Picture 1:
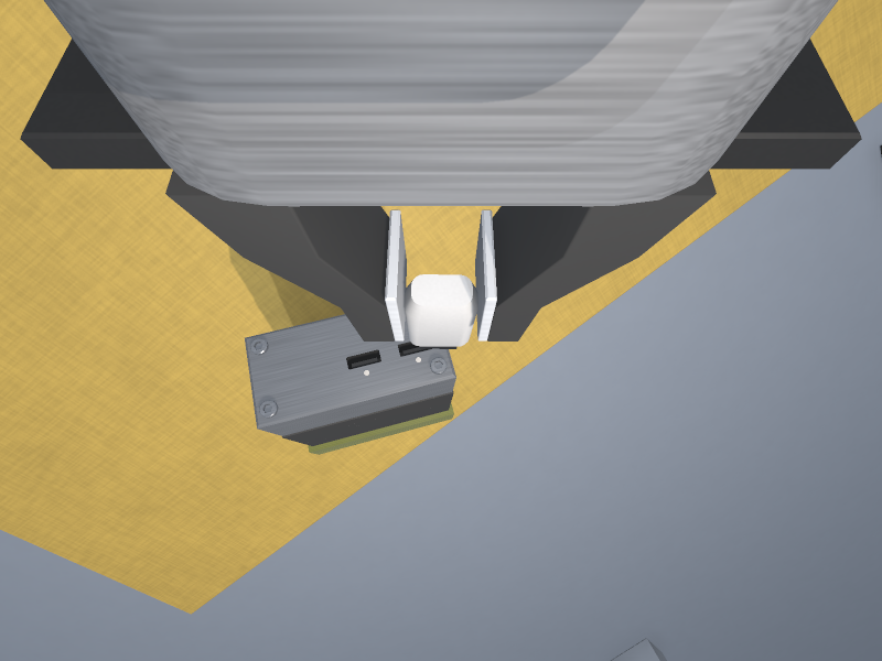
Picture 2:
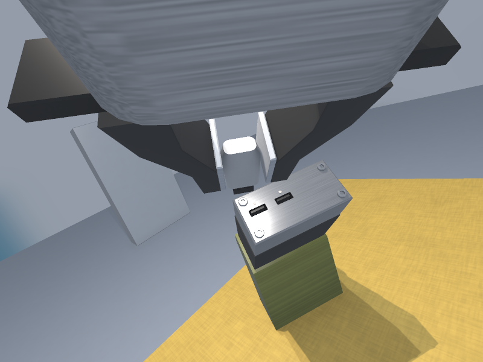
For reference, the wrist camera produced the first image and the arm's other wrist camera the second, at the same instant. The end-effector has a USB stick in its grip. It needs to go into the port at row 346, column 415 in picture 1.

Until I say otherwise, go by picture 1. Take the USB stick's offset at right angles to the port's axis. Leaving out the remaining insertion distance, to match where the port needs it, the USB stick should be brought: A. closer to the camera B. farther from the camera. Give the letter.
B
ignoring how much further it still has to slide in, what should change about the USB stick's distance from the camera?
make it farther
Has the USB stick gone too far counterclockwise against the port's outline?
No
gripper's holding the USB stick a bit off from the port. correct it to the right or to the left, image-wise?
to the left
